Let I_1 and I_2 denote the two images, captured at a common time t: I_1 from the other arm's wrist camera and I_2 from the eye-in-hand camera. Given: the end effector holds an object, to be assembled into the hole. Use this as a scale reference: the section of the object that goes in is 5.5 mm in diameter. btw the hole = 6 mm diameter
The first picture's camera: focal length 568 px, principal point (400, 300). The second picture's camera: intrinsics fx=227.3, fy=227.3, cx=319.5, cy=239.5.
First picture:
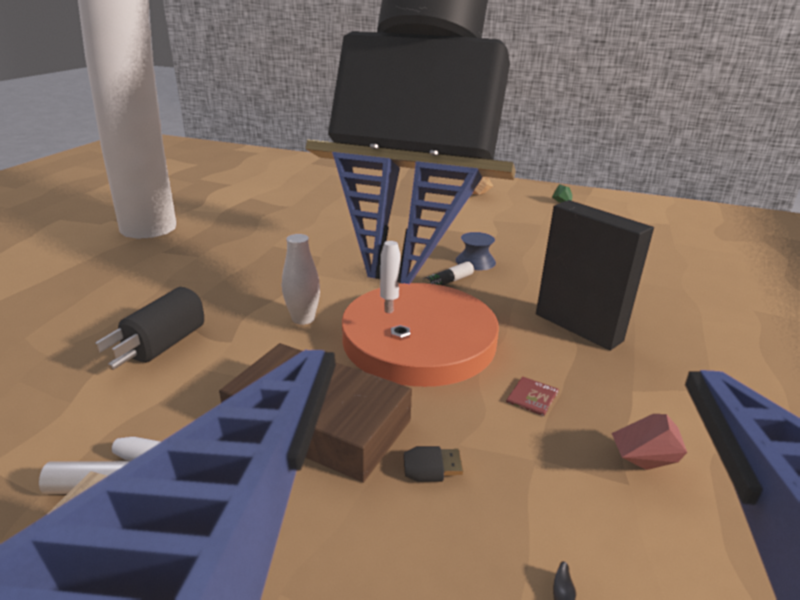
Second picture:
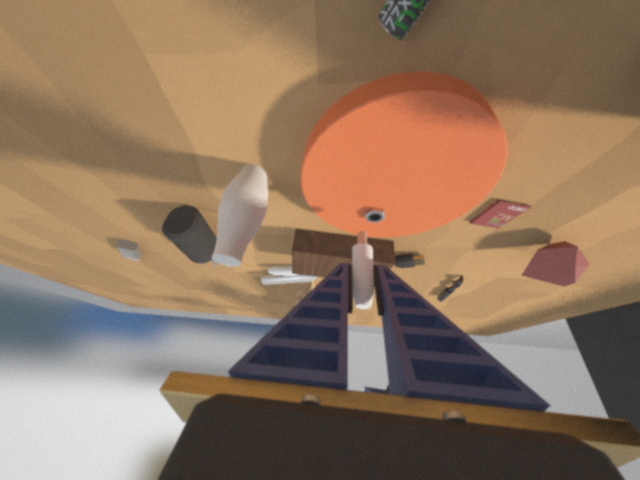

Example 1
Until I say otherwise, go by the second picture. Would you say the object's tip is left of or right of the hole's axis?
Left

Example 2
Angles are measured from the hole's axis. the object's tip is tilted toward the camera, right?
no
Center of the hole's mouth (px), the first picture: (400, 330)
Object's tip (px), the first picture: (388, 312)
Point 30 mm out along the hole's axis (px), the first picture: (401, 286)
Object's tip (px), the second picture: (362, 232)
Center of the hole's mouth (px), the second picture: (374, 217)
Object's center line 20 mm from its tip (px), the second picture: (362, 262)
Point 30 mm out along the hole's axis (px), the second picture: (376, 262)
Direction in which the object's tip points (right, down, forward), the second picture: [0.09, -0.83, 0.55]
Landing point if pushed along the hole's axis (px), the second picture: (361, 217)
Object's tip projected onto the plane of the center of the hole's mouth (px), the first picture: (388, 327)

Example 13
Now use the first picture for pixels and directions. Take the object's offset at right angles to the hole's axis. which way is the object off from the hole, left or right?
left
